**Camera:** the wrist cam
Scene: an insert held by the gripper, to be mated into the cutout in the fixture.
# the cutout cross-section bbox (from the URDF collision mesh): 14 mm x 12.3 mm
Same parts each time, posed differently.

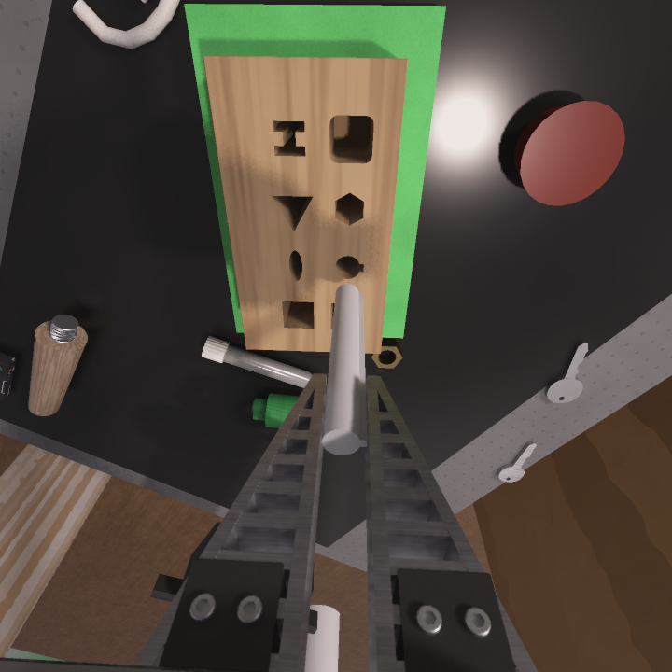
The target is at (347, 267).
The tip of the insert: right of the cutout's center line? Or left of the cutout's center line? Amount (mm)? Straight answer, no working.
right, 0.4 mm

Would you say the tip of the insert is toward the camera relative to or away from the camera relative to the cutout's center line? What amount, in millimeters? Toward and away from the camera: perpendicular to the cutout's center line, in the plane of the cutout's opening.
away, 4.0 mm

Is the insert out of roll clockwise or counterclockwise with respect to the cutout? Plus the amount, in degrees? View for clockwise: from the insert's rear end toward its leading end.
0 degrees

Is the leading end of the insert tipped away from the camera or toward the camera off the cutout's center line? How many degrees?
0 degrees
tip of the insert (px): (347, 294)
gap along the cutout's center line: 19.8 mm

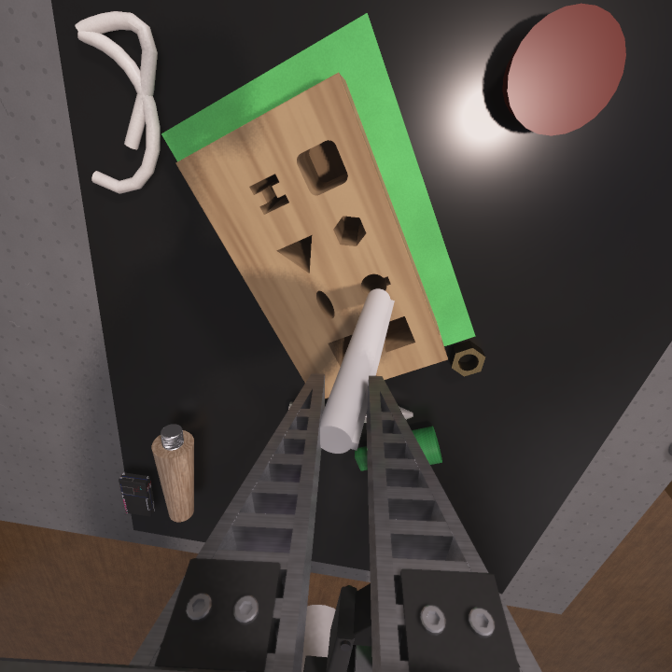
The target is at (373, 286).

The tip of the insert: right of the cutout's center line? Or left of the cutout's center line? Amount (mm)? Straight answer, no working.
right, 2.1 mm

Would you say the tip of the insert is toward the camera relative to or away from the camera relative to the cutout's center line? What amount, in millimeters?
away, 2.2 mm

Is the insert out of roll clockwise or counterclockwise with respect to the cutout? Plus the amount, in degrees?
clockwise, 34 degrees

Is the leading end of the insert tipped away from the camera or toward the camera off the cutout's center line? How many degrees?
toward, 3 degrees
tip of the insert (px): (378, 299)
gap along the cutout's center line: 10.5 mm

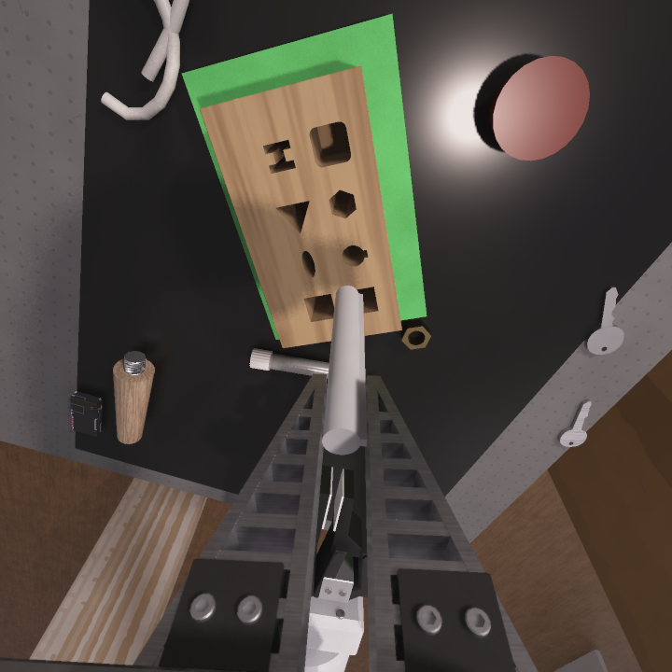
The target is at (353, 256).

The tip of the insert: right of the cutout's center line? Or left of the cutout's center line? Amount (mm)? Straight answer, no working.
left, 1.6 mm

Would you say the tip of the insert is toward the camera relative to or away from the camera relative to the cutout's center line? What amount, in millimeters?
away, 1.6 mm

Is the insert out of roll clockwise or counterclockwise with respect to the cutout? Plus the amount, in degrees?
clockwise, 13 degrees

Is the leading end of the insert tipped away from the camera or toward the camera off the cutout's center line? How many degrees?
toward, 1 degree
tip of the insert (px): (347, 296)
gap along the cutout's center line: 45.4 mm

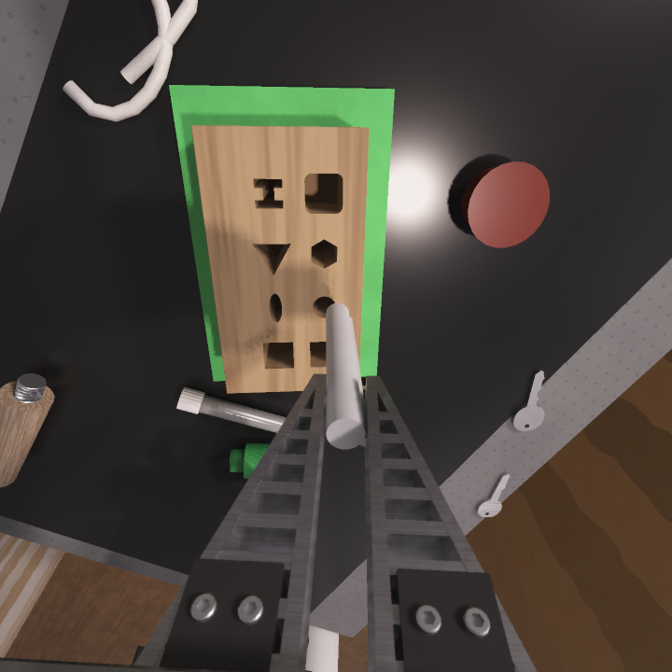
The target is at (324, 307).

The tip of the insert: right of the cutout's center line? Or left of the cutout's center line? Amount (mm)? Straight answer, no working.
right, 5.9 mm

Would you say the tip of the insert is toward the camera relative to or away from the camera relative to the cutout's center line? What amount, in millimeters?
toward, 5.6 mm

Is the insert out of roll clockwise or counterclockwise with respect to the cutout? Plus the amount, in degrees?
clockwise, 29 degrees

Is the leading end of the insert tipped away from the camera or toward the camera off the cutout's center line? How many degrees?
away, 1 degree
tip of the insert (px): (337, 313)
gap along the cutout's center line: 23.8 mm

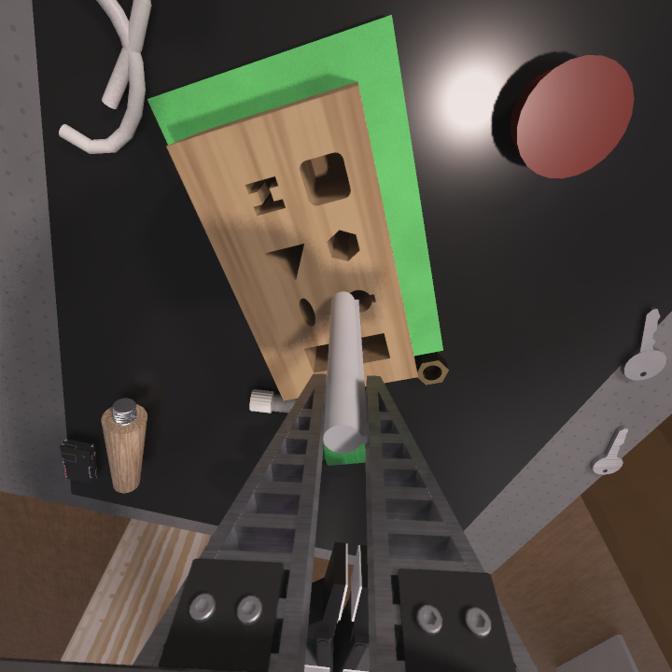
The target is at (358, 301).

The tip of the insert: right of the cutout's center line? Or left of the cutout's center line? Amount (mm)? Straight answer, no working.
left, 7.3 mm

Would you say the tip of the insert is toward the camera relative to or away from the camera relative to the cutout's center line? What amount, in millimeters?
toward, 2.1 mm

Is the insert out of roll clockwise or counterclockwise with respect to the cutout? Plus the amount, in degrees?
clockwise, 16 degrees

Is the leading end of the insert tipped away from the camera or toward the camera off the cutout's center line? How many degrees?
away, 3 degrees
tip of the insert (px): (343, 302)
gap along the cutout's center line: 4.7 mm

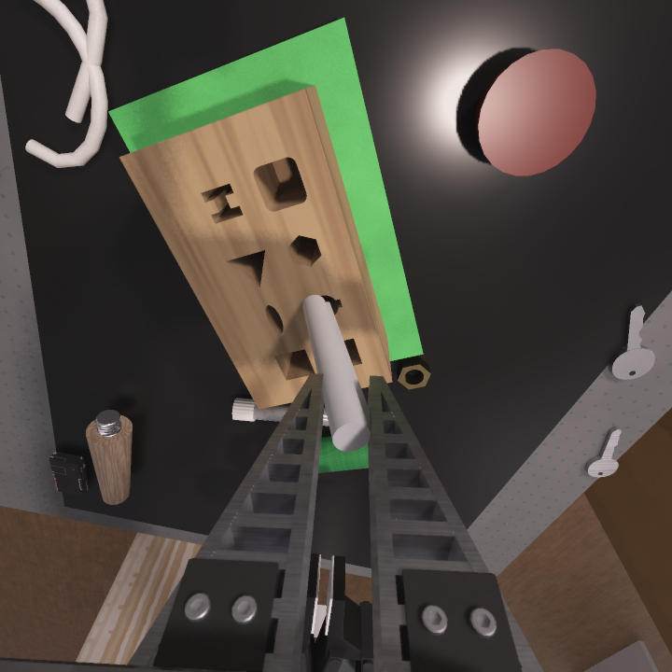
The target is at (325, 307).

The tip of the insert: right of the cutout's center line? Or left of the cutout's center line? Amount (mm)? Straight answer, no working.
left, 5.1 mm

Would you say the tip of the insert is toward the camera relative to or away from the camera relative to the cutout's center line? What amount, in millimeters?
toward, 0.8 mm

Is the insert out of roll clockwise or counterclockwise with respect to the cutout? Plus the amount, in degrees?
clockwise, 18 degrees

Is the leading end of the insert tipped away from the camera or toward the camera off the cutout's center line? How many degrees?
away, 5 degrees
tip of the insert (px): (314, 305)
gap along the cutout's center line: 1.7 mm

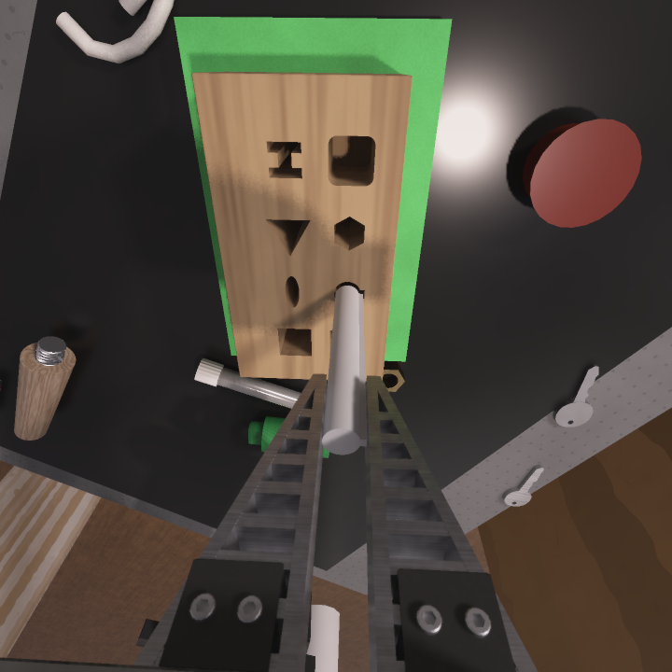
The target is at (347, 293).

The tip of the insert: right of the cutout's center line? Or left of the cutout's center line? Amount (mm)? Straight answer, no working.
0.0 mm

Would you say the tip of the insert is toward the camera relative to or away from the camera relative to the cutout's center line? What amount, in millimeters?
0.0 mm

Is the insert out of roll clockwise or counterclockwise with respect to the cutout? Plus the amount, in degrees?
0 degrees

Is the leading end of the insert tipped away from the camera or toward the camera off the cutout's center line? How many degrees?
0 degrees
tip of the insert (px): (347, 296)
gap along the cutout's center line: 2.2 mm

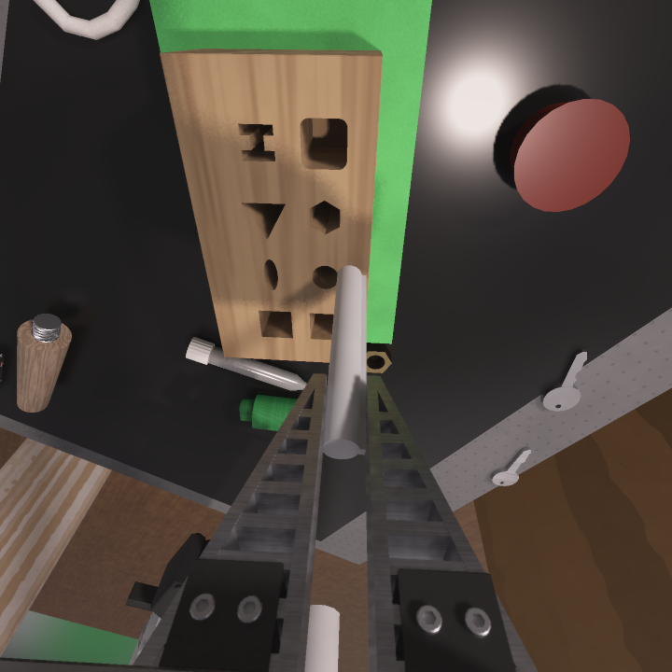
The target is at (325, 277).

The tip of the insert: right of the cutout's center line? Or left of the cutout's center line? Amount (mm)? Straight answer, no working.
right, 10.7 mm

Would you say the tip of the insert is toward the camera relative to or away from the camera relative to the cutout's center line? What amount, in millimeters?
toward, 6.7 mm

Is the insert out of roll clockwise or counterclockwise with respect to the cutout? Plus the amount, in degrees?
clockwise, 7 degrees

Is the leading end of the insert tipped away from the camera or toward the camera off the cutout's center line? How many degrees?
toward, 6 degrees
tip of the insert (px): (349, 275)
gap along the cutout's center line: 7.1 mm
